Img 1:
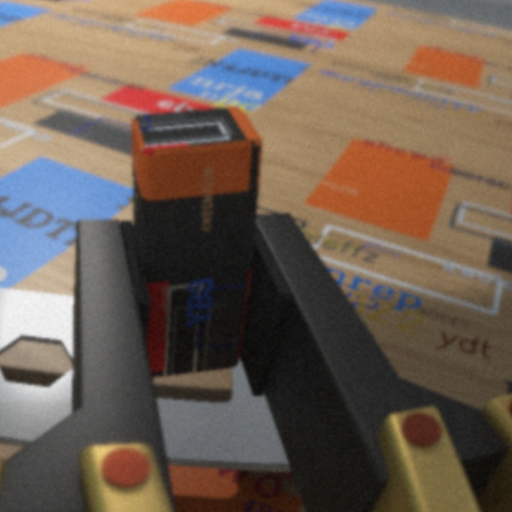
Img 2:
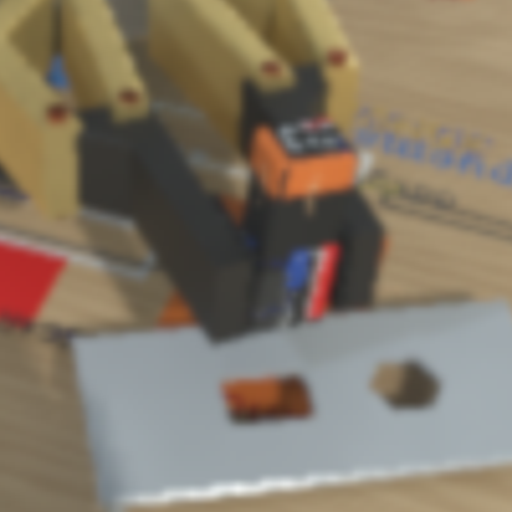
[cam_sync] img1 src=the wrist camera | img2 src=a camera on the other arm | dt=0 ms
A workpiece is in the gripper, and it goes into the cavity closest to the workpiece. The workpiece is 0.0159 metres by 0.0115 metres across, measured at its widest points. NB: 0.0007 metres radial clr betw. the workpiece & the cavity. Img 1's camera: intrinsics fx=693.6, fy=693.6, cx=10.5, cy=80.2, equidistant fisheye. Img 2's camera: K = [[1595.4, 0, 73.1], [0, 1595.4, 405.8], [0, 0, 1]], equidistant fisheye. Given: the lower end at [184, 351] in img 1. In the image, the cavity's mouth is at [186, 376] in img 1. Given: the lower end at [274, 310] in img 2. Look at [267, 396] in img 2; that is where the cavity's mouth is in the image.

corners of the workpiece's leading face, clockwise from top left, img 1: [135, 334], [222, 324], [236, 367], [143, 378]
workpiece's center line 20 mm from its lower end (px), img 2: [290, 230]
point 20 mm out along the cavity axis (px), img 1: [201, 290]
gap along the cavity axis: 1.43 cm
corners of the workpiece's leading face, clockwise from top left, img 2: [228, 300], [297, 287], [319, 321], [250, 335]
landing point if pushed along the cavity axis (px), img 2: [267, 361]

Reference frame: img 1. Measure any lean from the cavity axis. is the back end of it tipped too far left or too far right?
left

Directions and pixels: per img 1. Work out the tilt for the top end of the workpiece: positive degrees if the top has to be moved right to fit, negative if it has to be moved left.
+4°

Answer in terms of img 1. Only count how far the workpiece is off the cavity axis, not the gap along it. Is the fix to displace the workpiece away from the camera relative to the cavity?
Yes
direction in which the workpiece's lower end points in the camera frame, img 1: [0.09, 0.93, 0.37]

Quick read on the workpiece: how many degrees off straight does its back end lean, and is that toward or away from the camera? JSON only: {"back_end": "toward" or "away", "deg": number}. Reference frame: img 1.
{"back_end": "toward", "deg": 4}

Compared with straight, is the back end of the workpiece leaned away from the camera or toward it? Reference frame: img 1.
Toward the camera
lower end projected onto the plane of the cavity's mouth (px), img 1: [173, 410]

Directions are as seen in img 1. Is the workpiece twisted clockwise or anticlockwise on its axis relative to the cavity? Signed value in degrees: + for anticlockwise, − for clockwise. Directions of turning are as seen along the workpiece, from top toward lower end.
12

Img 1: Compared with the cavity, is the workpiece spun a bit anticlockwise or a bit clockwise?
anticlockwise
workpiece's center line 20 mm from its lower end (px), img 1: [191, 253]
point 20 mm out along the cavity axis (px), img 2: [277, 326]

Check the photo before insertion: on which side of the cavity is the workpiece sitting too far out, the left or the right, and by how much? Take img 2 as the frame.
The left, 1.0 mm
